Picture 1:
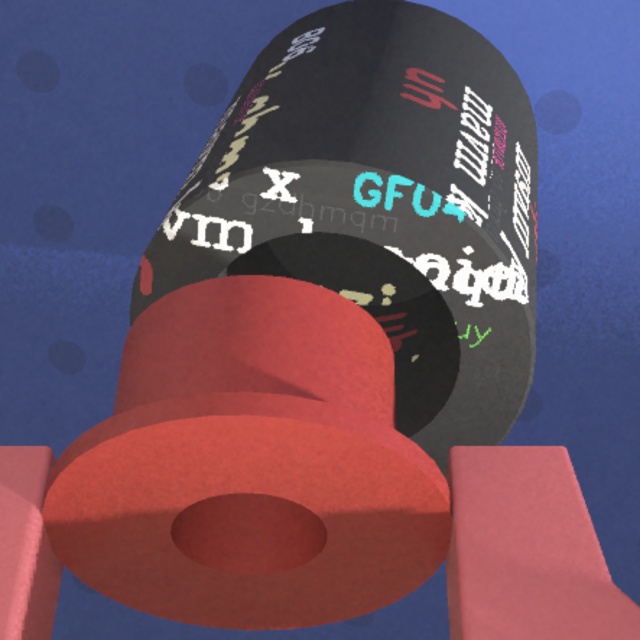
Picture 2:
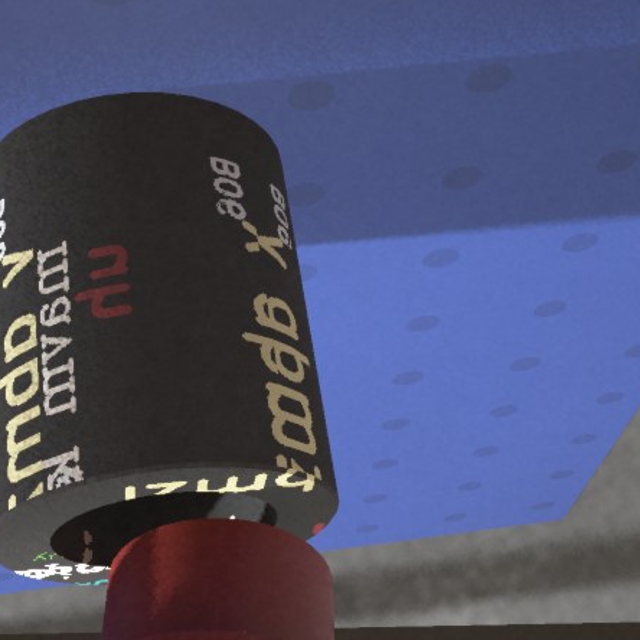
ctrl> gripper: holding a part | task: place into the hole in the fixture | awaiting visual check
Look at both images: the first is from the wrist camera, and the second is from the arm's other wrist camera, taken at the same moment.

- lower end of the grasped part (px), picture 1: (259, 366)
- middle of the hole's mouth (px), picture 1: (328, 348)
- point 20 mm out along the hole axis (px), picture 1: (289, 489)
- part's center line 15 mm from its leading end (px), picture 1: (250, 514)
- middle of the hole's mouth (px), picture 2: (165, 532)
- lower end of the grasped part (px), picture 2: (220, 584)
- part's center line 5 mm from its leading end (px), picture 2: (219, 627)
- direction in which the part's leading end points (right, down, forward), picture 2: [0.00, -0.66, 0.75]
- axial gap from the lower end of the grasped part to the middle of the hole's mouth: 6 mm
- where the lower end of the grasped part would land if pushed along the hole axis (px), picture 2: (214, 530)
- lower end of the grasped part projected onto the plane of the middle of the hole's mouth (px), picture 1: (271, 329)

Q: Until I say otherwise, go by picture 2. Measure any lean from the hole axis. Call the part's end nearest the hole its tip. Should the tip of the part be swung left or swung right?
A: It should be swung left.

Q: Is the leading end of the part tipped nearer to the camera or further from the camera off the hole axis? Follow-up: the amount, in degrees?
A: further, 17 degrees

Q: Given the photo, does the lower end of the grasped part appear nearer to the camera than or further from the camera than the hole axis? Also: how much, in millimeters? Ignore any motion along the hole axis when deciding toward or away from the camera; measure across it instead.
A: further, 1 mm

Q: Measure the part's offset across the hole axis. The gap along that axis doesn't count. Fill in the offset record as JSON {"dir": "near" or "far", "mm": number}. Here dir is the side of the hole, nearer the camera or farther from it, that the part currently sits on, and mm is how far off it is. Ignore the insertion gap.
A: {"dir": "far", "mm": 1}
